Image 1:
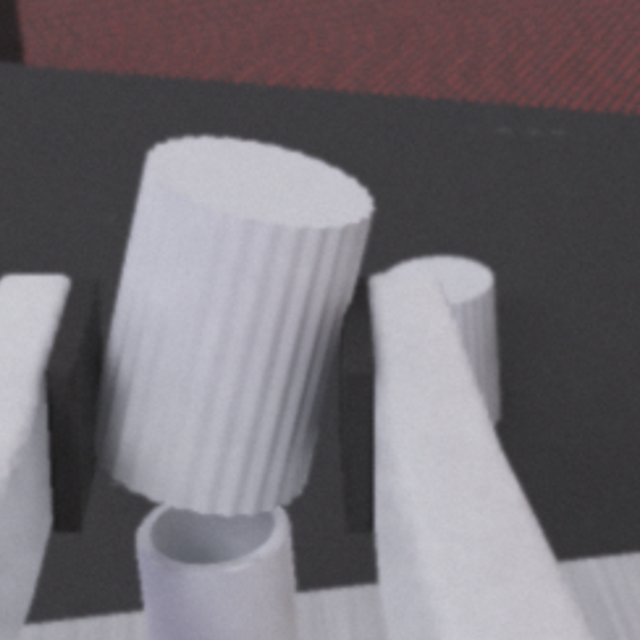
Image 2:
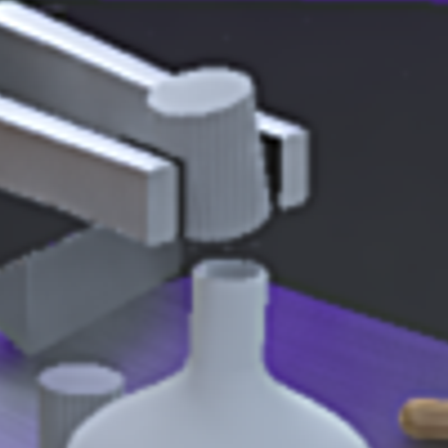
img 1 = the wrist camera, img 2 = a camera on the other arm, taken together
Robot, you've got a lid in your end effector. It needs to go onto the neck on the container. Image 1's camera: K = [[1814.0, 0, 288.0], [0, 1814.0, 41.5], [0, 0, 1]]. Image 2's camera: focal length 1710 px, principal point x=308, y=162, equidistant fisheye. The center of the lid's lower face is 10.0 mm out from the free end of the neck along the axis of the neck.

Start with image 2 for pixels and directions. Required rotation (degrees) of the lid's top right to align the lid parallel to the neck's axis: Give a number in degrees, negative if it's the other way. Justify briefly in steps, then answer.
Lower end at x=220, y=215
20 mm back along its center line: x=204, y=122
If it were straight, that would be at x=225, y=113
The difference has a component of 20.3 px left
At about 5.32 px/mm, that's 20.3 / 5.32 = 3.8 mm
Its top leans asin(3.8 / 20) = 11° that way, so its lower end points right
=> 11

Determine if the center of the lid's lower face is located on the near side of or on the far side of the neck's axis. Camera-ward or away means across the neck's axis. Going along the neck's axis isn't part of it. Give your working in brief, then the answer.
Image 2: lower end at x=220, y=215, neck at x=230, y=270
Image 1: lower end at x=197, y=455, neck at x=212, y=527
Let g be the gap along the axis, d the offset away from image 2's camera, and s the offset to the right in image 2
s ≈ -2.5 mm
In image 2 it looks 10.4 mm out along the axis: 0.95 g + 0.3 d = 10.4
In image 1 it looks -0.6 mm across the axis (right is positive): -0.74 d - 0.67 s = -0.6
Solving: g = 10.0 mm, d = 3.1 mm
=> far side

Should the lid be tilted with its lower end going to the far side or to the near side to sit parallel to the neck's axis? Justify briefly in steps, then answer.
If it were straight, the lid would be seen about 74° from end-on
It's seen about 61° from end-on
Its top leans 74 - 61 = 13° to the near side, so its lower end points to the far side
=> near side
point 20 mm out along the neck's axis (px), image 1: x=190, y=332
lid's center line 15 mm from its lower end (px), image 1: x=233, y=301
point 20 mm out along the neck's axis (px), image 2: x=235, y=169
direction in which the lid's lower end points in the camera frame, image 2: [0.12, 0.88, 0.46]
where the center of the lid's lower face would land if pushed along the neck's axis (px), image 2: x=217, y=264
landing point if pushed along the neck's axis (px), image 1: x=208, y=552
